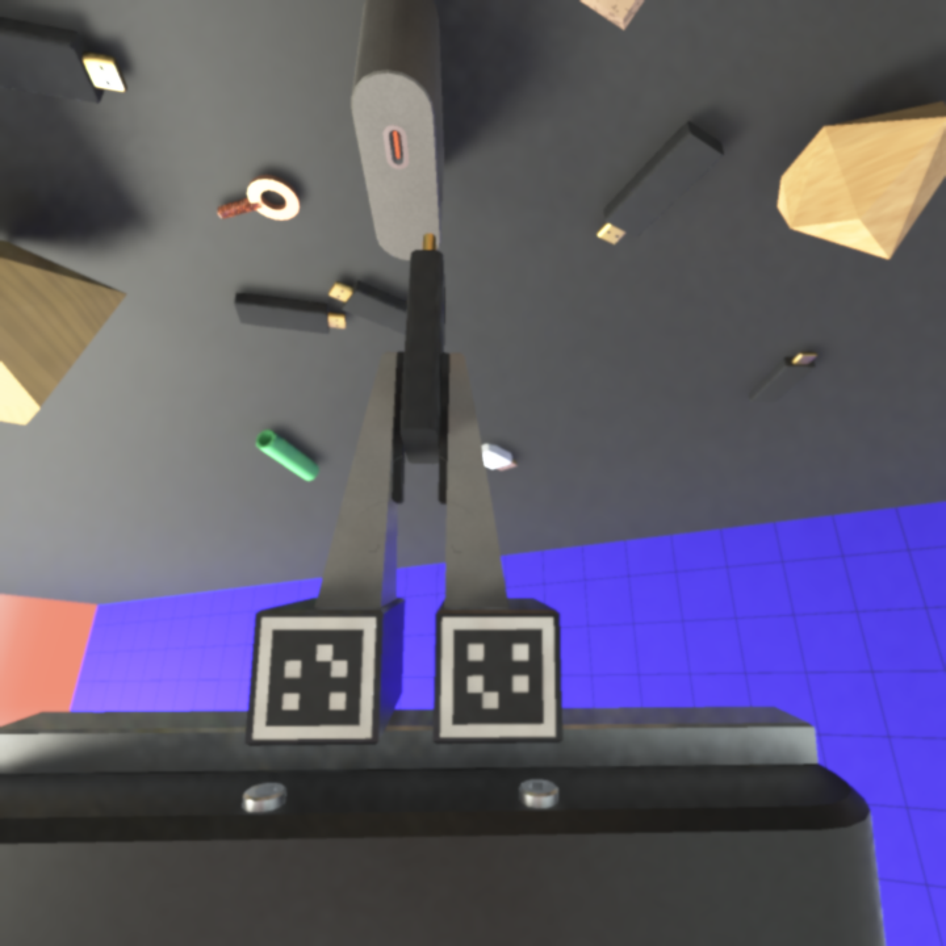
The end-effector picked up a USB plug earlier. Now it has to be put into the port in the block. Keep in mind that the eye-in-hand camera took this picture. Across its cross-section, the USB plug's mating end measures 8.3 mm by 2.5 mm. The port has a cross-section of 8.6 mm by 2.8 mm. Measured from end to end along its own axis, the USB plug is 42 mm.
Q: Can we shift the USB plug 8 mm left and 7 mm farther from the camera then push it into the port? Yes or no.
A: Yes. It's already straight, so go ahead.

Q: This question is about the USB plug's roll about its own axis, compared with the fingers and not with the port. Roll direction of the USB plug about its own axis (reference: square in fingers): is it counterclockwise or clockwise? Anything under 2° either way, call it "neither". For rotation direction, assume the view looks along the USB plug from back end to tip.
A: neither
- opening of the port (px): [396, 147]
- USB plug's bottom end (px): [430, 248]
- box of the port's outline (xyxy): [388, 130, 403, 164]
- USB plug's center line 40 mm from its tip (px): [422, 434]
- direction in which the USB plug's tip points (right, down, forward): [-0.01, -0.93, 0.38]
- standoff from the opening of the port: 35 mm
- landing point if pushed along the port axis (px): [435, 125]
